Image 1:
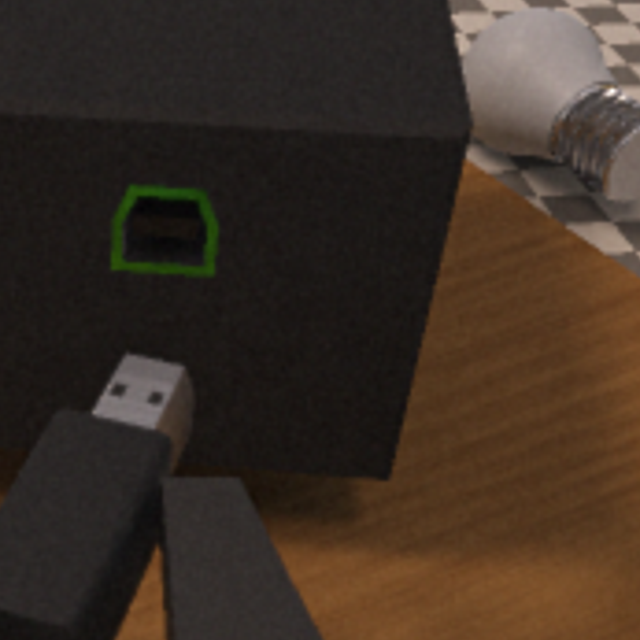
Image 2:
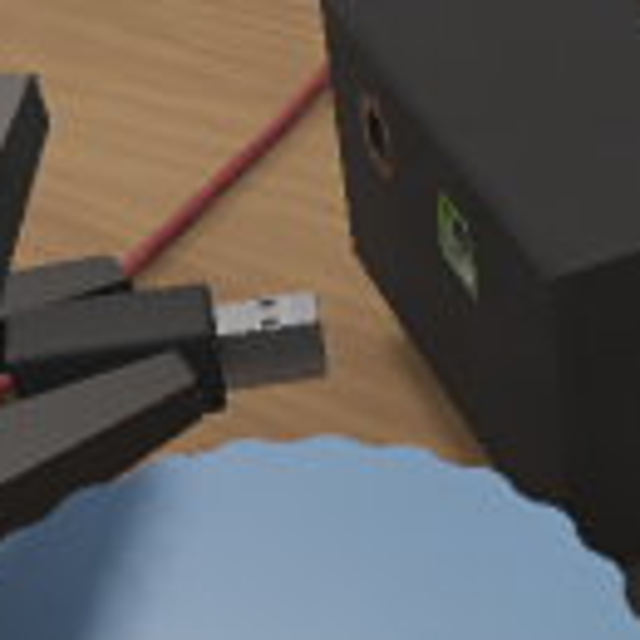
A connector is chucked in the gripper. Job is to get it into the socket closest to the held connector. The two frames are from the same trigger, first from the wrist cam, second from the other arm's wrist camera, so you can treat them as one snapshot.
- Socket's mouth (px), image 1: [164, 231]
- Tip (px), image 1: [154, 390]
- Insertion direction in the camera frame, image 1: [0.13, -0.69, 0.71]
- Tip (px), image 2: [321, 331]
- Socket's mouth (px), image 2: [456, 241]
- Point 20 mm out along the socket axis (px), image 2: [292, 291]
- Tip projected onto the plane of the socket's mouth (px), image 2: [462, 287]
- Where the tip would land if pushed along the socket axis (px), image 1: [166, 284]
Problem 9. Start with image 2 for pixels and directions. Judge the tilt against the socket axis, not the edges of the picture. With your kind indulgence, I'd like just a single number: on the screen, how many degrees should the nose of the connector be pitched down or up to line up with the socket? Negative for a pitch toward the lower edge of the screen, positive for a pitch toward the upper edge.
+9°
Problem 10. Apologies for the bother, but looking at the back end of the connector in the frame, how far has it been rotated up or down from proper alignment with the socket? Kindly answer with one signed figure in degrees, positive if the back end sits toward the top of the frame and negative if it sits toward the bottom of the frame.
+9°
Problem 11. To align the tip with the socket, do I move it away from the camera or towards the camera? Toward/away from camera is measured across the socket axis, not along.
Towards
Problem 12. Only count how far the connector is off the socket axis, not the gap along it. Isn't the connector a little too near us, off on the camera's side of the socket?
No
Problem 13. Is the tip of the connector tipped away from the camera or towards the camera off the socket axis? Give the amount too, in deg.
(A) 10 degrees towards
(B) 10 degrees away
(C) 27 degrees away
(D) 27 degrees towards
A
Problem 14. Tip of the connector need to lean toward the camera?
No
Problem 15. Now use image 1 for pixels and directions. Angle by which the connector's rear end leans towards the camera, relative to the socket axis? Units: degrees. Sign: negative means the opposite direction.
0
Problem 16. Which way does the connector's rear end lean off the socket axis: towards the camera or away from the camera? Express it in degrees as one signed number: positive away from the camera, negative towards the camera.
0
